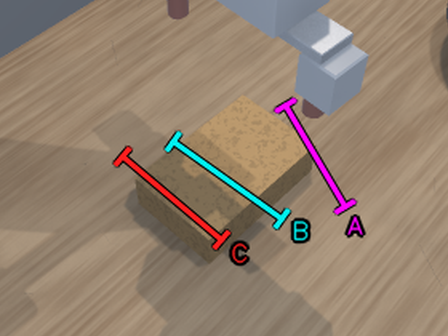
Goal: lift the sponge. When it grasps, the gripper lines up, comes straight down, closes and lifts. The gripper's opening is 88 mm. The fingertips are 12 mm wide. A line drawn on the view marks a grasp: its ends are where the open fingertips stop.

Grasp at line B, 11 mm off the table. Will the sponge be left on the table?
No
